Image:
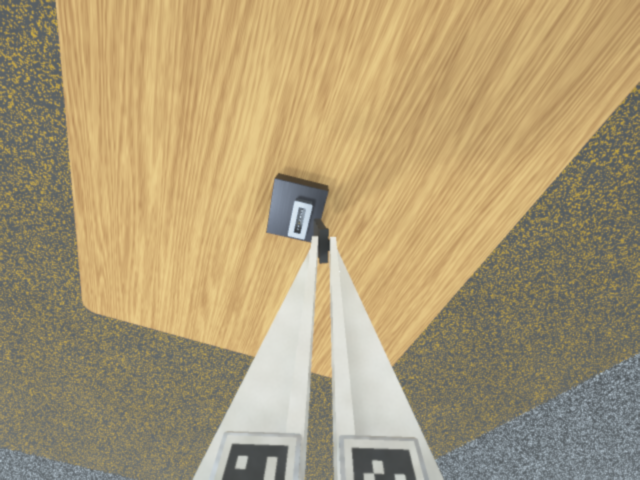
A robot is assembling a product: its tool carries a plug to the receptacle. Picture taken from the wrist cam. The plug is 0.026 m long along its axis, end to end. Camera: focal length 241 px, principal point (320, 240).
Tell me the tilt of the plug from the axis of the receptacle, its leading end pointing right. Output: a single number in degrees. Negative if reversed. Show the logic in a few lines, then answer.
Leading end at (317, 232)
20 mm back along its center line: (322, 243)
If it were straight, that would be at (315, 247)
The difference has a component of 5.6 px right
At about 1.62 px/mm, that's 5.6 / 1.62 = 3.5 mm
Its tail end leans asin(3.5 / 20) = 10° that way, so its leading end points left
So: -10

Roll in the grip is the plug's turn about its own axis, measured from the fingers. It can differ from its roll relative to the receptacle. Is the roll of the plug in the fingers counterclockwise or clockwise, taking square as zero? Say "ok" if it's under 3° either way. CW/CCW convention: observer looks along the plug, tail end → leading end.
ok

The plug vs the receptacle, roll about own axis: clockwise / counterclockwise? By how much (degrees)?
13° counterclockwise

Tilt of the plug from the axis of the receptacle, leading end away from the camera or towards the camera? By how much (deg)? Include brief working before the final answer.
Leading end at (317, 232)
20 mm back along its center line: (322, 243)
If it were straight, that would be at (315, 247)
The difference has a component of 4.3 px towards the camera
At about 1.42 px/mm, that's 4.3 / 1.42 = 3.0 mm
Its tail end leans asin(3.0 / 20) = 9° that way, so its leading end points away from the camera
So: 9° away
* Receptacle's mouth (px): (299, 221)
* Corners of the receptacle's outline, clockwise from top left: (298, 206), (306, 208), (300, 234), (293, 232)
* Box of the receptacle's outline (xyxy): [293, 206, 306, 234]
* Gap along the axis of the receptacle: 12.6 mm
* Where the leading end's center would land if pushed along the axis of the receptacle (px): (317, 225)
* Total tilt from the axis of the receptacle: 13°
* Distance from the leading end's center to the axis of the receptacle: 13.6 mm
